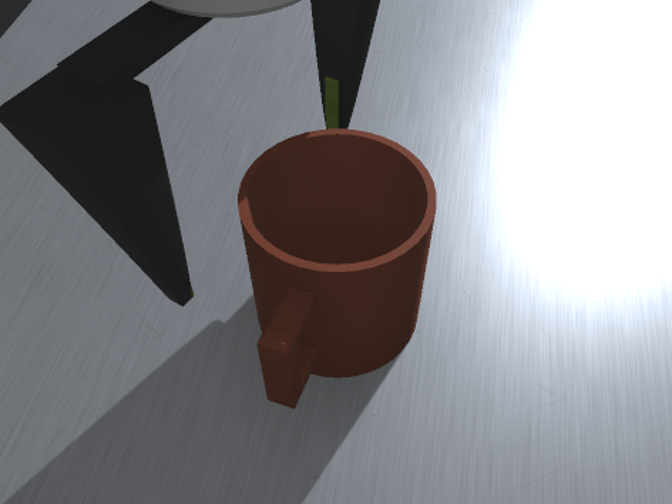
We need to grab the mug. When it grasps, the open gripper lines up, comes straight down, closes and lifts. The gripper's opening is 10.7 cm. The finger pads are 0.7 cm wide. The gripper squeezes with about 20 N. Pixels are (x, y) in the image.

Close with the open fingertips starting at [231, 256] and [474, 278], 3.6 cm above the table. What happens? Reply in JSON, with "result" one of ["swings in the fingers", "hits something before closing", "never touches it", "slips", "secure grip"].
{"result": "secure grip"}
